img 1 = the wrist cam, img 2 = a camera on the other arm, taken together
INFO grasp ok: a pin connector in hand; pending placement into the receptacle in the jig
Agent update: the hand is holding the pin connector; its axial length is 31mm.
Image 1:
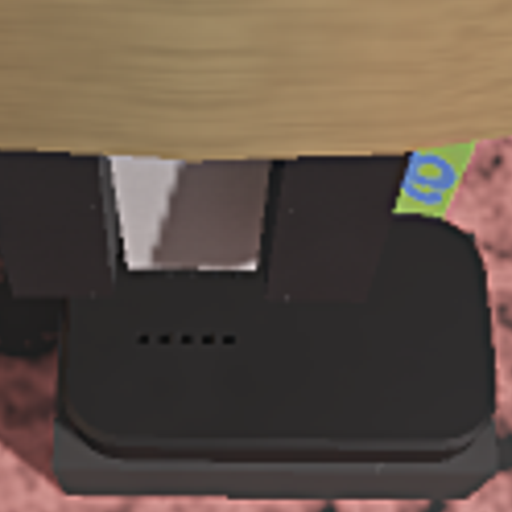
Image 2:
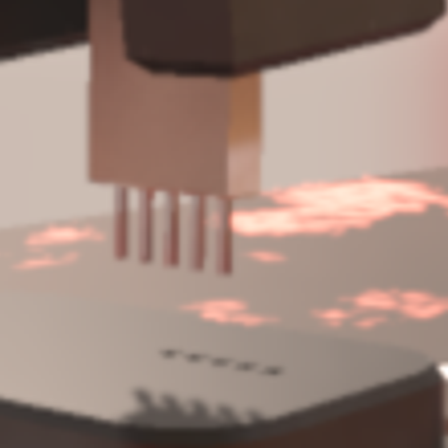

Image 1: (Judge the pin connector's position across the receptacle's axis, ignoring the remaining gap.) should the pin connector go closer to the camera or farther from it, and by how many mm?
closer to the camera, 4 mm
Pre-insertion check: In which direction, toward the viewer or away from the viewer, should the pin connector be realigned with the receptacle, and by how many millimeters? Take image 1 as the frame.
Toward the viewer, 4 mm
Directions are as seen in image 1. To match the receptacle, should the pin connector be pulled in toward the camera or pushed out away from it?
Pulled in
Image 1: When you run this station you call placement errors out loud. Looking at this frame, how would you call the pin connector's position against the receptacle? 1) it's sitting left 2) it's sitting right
2
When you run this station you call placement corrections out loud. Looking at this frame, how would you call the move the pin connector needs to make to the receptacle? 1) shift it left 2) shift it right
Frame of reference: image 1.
1
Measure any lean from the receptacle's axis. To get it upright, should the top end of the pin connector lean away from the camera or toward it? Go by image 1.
away
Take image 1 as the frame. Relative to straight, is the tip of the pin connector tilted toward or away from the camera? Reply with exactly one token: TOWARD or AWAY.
AWAY
